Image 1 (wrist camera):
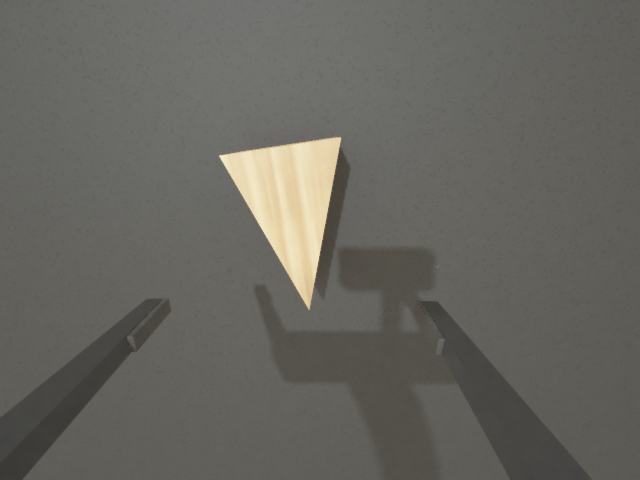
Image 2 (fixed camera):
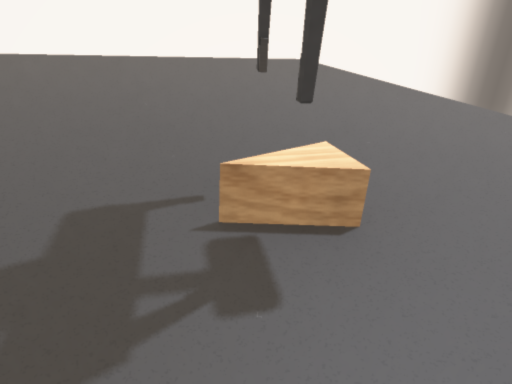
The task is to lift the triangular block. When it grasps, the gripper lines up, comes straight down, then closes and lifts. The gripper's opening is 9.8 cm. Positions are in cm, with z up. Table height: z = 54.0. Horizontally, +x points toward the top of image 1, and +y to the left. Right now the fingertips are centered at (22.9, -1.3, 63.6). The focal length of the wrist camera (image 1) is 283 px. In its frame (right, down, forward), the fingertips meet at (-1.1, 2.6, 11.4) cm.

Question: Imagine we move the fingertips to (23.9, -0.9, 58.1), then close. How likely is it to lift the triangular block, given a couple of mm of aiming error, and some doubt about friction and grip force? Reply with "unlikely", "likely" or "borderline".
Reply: likely

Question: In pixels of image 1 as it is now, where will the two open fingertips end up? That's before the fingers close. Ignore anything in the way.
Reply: (207, 235) and (379, 237)

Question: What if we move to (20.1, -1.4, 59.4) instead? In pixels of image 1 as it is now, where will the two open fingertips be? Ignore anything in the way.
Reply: (216, 305) and (387, 307)
